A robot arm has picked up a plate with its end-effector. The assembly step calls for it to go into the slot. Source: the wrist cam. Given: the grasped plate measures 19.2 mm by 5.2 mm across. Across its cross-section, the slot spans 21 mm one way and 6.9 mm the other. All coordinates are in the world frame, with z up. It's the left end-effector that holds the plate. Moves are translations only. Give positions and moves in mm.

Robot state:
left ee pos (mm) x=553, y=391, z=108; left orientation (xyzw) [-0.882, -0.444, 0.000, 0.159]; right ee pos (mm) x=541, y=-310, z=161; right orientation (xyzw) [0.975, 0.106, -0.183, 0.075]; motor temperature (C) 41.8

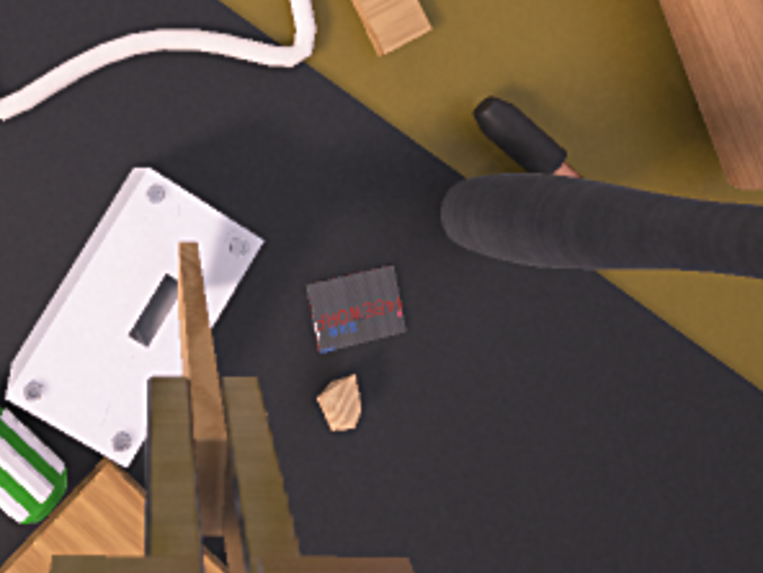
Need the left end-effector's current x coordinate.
553 mm
